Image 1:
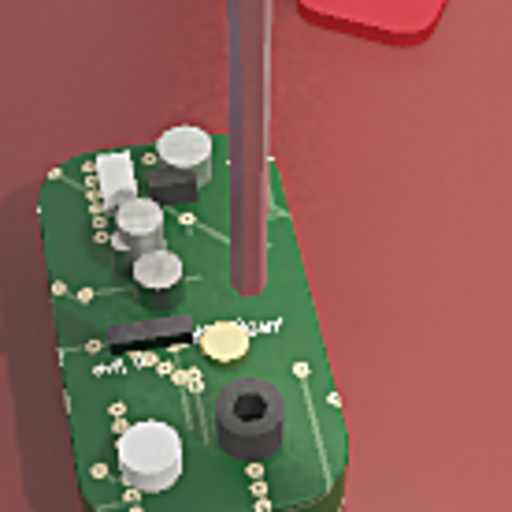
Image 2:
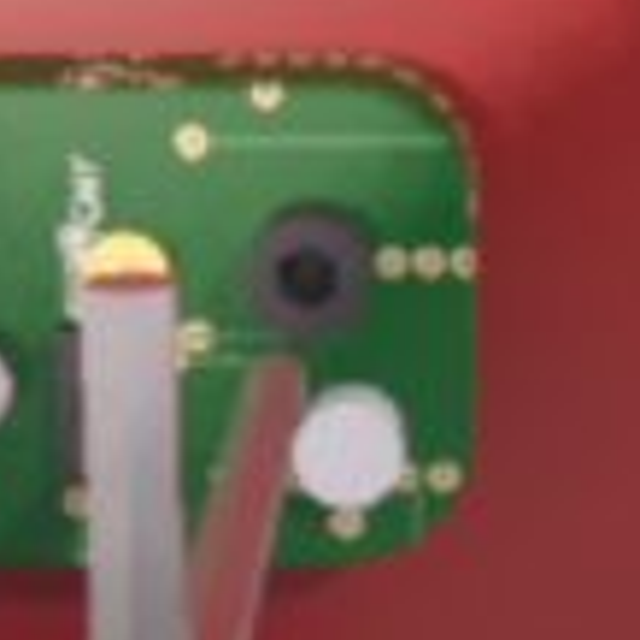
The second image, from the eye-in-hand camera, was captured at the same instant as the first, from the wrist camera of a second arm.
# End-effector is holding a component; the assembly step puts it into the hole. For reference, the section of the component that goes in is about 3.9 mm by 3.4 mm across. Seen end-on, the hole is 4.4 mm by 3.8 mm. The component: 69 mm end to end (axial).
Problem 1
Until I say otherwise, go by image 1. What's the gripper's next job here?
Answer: It's lined up and straight, so push it straight in.
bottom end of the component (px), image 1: x=248, y=284
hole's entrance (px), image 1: x=249, y=406
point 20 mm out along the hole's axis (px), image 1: x=249, y=303
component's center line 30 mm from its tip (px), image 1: x=249, y=78
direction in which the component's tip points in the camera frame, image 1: [0.02, 0.54, 0.84]
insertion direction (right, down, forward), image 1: [0.02, 0.55, 0.84]
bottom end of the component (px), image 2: x=277, y=380
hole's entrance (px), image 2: x=306, y=279
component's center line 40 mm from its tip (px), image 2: x=212, y=620
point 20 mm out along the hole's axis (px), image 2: x=281, y=363
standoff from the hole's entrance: 23.4 mm
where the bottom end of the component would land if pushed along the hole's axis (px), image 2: x=306, y=280
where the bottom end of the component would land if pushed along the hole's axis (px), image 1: x=249, y=406
